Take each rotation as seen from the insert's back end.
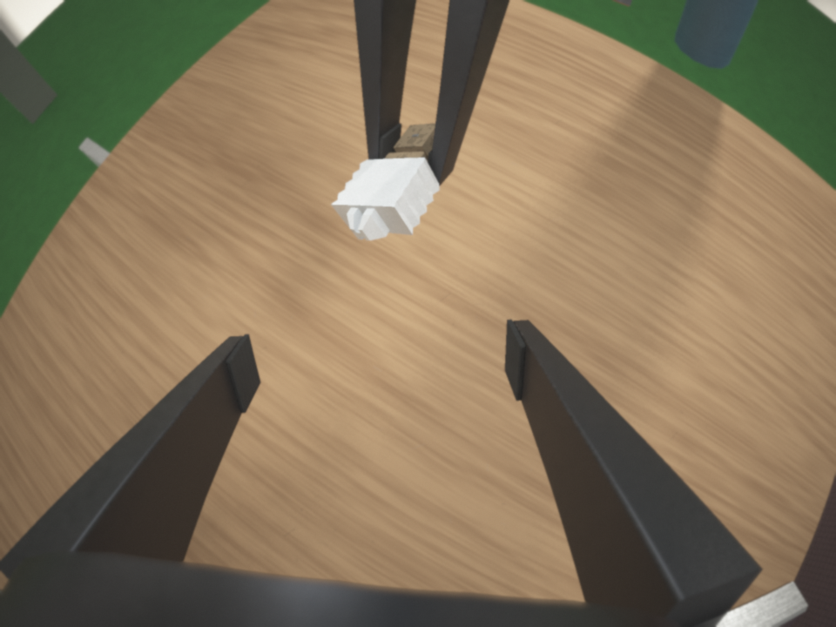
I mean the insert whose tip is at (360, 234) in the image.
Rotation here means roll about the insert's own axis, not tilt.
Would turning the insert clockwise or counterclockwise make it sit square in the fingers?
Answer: Counterclockwise
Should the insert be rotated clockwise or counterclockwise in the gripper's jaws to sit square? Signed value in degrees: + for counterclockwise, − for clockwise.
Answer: 25
